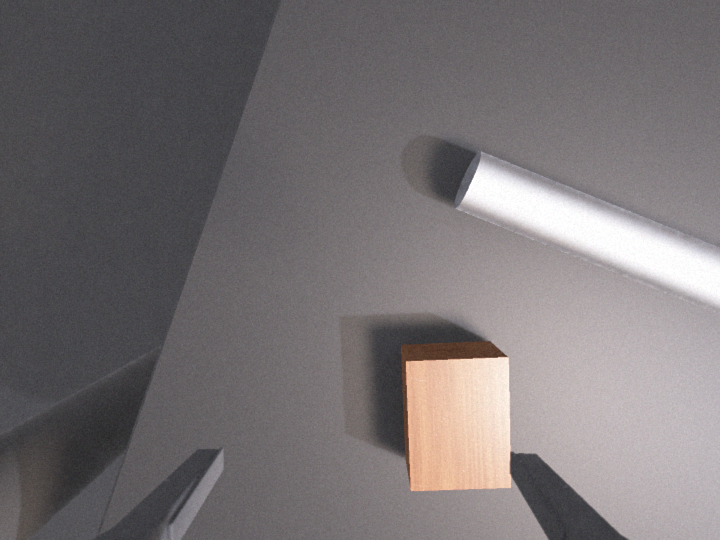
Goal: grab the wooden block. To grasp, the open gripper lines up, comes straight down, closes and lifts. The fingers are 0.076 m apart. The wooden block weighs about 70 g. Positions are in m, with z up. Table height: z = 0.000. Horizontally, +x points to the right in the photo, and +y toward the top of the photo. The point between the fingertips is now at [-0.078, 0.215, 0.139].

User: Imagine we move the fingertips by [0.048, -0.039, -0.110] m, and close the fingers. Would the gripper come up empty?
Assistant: No
